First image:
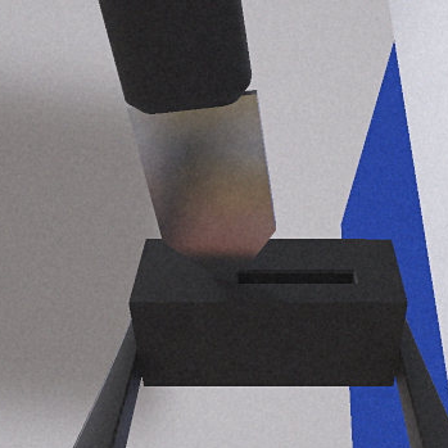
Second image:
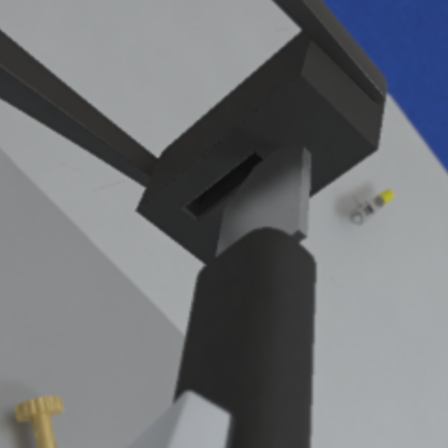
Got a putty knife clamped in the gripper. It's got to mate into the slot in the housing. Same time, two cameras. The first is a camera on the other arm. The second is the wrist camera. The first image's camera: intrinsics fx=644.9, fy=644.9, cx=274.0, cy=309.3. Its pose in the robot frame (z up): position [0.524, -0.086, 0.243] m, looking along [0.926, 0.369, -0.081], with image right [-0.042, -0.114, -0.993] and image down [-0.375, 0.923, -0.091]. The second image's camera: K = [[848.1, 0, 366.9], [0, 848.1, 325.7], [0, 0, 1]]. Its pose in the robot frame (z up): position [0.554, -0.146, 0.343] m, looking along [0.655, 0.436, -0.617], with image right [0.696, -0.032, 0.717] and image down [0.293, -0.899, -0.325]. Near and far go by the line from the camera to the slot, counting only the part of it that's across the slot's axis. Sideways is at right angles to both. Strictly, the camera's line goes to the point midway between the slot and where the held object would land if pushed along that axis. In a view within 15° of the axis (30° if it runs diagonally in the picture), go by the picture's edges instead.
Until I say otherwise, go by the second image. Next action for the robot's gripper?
Swing the putty knife's back end 5° to the left and 5° away from the viewer, pivoting on its leading end. Turn it 2° anticlockwise, as seen from its back end. Shift the putty knife 6.3 mm to the left and 11.0 mm away from the viewer. Then slide it straight in.
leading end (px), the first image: (226, 270)
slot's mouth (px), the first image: (296, 276)
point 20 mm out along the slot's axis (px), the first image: (298, 178)
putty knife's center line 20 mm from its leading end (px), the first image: (206, 170)
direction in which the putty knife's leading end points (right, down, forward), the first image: [0.12, 0.79, 0.60]
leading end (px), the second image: (269, 158)
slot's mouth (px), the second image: (224, 187)
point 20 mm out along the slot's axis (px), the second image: (200, 255)
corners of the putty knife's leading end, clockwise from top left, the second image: (255, 166), (279, 146), (283, 150), (258, 169)
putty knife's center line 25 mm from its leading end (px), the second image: (260, 240)
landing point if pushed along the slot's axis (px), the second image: (270, 155)
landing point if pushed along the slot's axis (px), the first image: (227, 274)
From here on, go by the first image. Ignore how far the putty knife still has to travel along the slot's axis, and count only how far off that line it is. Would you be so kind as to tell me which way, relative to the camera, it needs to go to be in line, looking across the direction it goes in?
Toward the camera
